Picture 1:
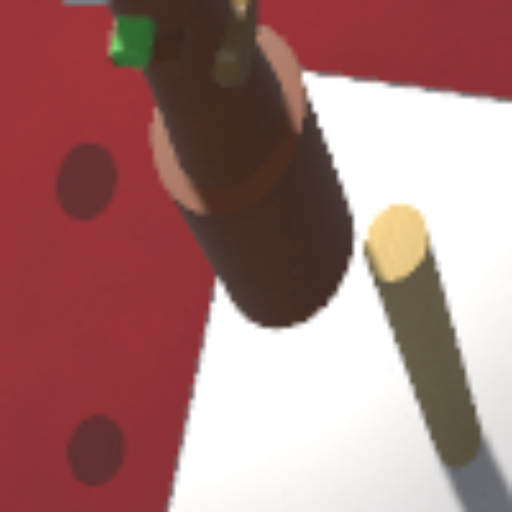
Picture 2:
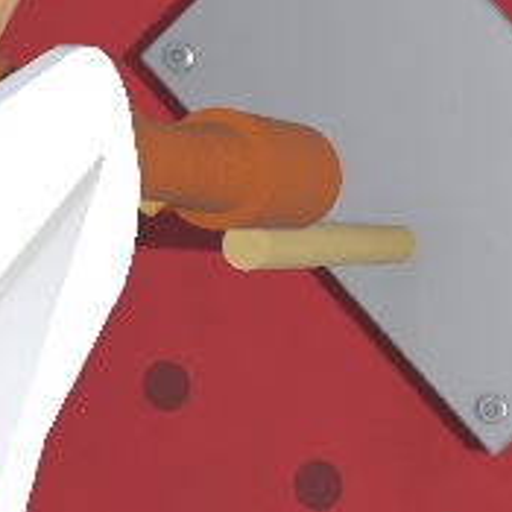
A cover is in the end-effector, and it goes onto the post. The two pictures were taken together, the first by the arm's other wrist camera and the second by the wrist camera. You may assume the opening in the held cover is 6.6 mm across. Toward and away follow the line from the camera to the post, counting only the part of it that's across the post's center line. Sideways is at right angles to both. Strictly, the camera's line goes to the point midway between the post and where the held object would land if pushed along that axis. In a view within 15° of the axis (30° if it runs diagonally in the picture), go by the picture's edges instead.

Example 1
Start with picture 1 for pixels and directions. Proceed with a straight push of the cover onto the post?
Not yet. Tilt the cover's back end 2 degrees nearer to the camera, pivoting on its leading end. Shift the cover 9.2 mm to the right and 5.0 mm nearer to the camera. Then slide it straight on.

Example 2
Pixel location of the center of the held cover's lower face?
(287, 250)

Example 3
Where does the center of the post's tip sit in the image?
(395, 242)

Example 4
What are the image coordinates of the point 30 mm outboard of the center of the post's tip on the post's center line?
(344, 80)

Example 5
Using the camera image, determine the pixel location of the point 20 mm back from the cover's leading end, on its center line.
(238, 143)

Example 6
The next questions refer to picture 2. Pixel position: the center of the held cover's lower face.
(290, 176)

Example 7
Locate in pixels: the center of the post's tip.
(245, 245)

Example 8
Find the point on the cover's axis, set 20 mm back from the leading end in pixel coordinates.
(229, 169)

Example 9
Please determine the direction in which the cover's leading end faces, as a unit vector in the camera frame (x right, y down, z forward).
[0.13, -0.03, 0.99]

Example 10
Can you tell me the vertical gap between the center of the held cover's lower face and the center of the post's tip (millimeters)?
0.4

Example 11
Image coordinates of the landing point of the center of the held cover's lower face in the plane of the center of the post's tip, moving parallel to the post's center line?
(291, 176)

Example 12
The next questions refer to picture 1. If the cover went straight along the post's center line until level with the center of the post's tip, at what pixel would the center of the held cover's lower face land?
(288, 252)
